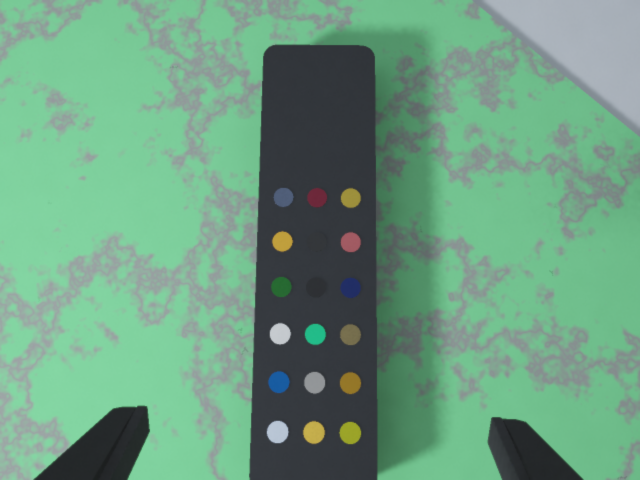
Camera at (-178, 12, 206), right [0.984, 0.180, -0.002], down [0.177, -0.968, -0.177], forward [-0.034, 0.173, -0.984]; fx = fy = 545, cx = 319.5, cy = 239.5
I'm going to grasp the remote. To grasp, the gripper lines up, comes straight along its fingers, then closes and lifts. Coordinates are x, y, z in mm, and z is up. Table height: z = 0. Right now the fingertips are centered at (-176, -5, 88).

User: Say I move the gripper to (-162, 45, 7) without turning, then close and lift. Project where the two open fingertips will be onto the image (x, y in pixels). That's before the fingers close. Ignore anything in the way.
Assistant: (286, 253) and (476, 259)

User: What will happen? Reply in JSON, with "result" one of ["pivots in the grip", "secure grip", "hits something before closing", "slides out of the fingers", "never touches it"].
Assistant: {"result": "hits something before closing"}

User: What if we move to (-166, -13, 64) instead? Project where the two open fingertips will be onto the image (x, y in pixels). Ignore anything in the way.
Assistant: (210, 443) and (494, 452)

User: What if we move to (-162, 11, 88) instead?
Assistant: (230, 349) and (563, 359)

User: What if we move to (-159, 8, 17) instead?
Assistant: (272, 358) and (479, 365)

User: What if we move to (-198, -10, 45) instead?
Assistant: (118, 399) and (364, 407)

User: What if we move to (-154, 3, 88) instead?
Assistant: (262, 395) and (599, 406)

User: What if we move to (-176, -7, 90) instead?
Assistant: (144, 429) and (489, 441)
